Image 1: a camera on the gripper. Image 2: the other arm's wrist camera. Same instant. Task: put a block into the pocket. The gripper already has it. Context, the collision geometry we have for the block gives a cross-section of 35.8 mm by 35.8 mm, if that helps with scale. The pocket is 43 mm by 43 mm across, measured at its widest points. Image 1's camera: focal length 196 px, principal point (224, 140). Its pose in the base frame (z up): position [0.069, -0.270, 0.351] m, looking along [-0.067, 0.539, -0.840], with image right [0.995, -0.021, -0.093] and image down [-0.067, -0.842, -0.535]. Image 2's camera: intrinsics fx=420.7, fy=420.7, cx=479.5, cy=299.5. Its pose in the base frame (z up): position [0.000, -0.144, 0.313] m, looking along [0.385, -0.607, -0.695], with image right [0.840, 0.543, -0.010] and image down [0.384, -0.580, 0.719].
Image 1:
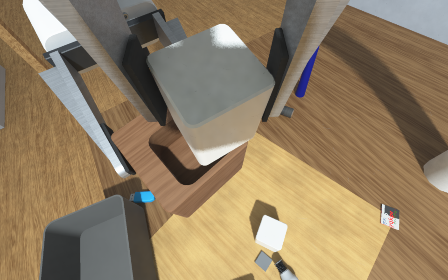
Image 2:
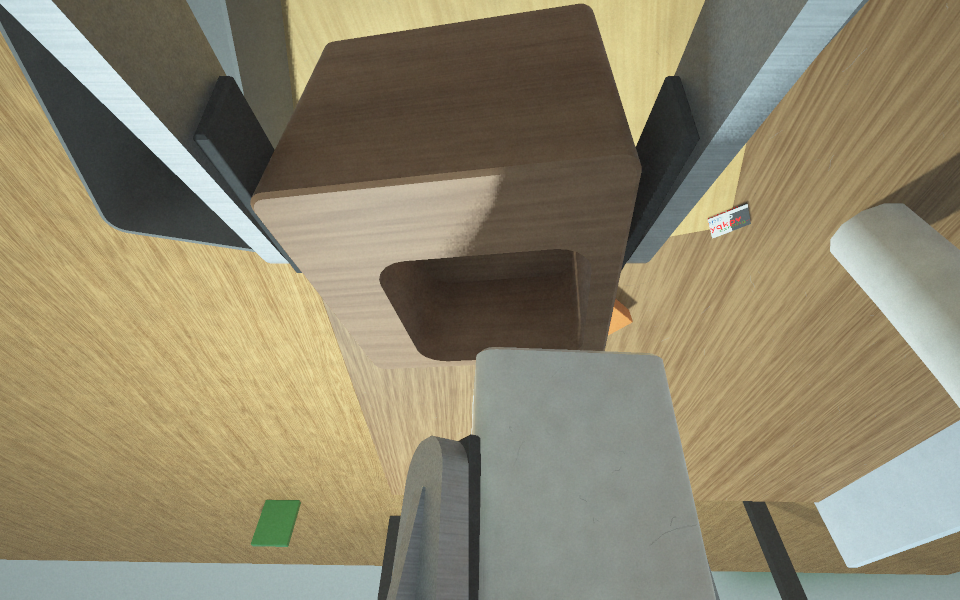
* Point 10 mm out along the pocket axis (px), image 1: (188, 134)
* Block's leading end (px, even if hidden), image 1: (213, 126)
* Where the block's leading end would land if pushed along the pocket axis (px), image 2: (550, 329)
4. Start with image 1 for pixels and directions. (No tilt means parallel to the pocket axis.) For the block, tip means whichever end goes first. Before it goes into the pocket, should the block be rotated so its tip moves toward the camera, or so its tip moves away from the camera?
It should be rotated so its tip moves toward the camera.
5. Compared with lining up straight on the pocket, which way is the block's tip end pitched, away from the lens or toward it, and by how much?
Away from the lens, 2.7°
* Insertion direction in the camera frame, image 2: [0.02, -0.82, 0.57]
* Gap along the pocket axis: 14 mm
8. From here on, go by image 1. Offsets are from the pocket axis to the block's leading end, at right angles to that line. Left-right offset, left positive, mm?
-15 mm
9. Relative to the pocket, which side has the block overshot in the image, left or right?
Right
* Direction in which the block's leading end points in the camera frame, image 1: [-0.01, 0.38, 0.93]
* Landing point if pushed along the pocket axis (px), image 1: (215, 136)
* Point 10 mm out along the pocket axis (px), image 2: (491, 355)
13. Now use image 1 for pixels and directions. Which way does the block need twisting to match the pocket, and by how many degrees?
Counterclockwise, 10.6°
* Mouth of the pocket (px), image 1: (191, 141)
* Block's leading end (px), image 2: (554, 382)
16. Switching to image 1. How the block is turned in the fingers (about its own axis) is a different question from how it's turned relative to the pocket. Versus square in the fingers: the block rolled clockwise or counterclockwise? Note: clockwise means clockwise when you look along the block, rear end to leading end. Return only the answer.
Counterclockwise
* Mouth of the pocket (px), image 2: (491, 316)
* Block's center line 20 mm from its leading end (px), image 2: (562, 479)
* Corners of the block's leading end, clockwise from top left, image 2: (481, 346), (662, 353), (608, 409), (475, 404)
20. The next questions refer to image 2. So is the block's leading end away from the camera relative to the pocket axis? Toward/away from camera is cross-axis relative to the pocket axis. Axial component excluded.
Yes
